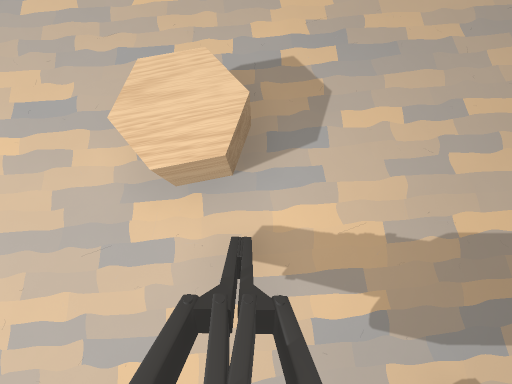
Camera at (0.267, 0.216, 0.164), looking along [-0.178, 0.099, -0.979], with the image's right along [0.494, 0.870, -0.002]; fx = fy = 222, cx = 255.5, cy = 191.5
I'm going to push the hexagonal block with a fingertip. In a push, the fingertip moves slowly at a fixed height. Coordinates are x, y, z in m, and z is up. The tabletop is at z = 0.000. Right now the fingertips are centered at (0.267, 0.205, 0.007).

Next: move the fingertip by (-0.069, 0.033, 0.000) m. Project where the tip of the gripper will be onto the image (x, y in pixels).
(235, 143)

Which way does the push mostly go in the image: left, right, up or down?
up

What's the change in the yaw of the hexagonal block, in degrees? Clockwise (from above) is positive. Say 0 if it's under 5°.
-23

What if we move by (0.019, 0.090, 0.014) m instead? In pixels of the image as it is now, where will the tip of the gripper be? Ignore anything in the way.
(376, 204)

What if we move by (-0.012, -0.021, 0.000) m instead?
(206, 246)
